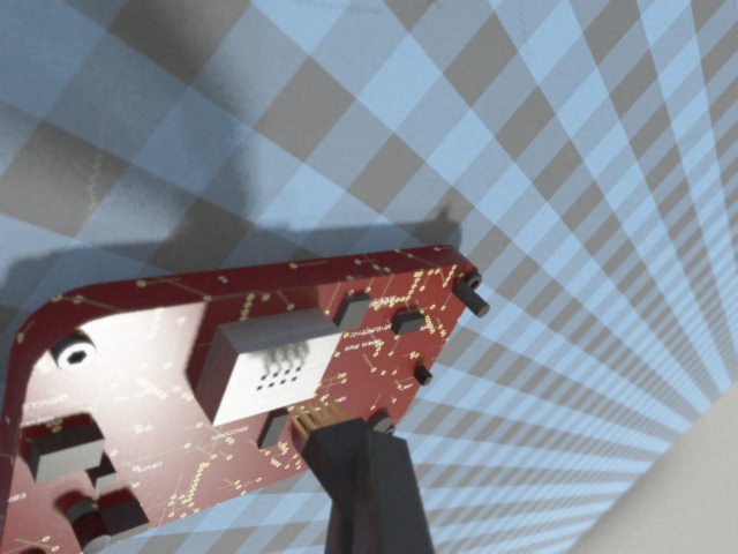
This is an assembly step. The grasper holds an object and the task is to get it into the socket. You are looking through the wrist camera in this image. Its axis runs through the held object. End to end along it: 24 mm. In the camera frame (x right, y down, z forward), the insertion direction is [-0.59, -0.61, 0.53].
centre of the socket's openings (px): (279, 378)
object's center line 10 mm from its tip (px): (341, 449)
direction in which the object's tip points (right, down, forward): [-0.57, -0.58, 0.58]
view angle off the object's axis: 60°
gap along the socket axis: 6.3 mm
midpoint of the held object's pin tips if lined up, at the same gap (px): (298, 403)

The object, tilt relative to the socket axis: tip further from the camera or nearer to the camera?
further

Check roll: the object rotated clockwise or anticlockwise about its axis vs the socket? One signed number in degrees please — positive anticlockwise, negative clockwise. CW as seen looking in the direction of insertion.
-1

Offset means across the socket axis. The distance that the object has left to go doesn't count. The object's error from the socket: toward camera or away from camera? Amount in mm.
Away from camera, 4.7 mm.
